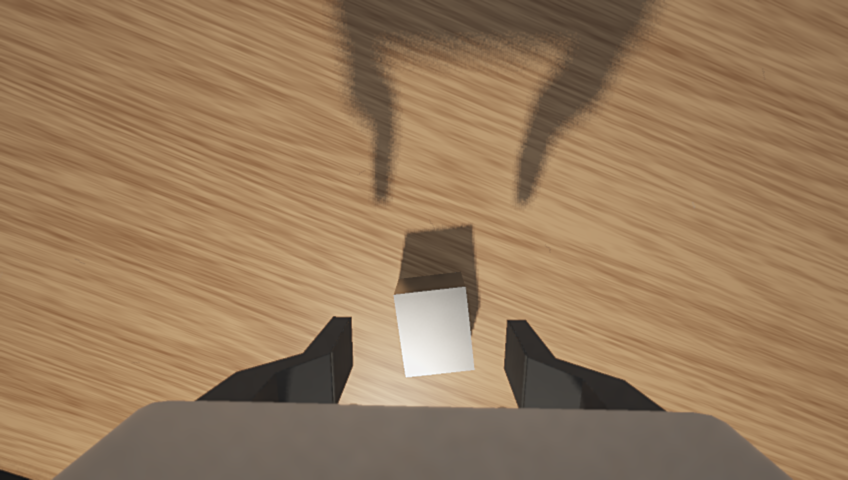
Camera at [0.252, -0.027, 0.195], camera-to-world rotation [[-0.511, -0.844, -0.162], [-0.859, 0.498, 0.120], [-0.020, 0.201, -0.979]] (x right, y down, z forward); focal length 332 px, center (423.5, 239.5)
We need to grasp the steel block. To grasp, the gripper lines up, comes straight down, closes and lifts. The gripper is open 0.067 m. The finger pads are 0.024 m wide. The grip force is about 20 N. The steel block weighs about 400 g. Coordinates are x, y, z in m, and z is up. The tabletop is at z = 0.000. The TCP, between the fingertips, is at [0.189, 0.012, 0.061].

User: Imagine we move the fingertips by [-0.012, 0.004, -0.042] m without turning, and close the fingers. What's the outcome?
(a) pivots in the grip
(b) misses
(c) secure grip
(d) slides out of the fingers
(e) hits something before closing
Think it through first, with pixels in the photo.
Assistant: Open fingertips: [374, 324] and [491, 326]
Their height above the table: 0.019 m
Way in: clear.
The fingers overlap it by 0.009 m from their tips.
Width at the pads: 0.041 m
Once gripped, the pads press on it head-on.
Weight: about 400 g
Center of mass: [434, 322], 0.001 m horizontally from the middle of where it's gripped
The pads can hold that.
Answer: c

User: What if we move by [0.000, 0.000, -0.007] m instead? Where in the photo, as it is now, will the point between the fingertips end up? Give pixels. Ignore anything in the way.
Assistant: [428, 334]

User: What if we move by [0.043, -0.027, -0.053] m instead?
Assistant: [431, 212]

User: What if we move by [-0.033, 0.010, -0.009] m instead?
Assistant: [445, 397]

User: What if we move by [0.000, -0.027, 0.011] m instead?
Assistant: [487, 325]
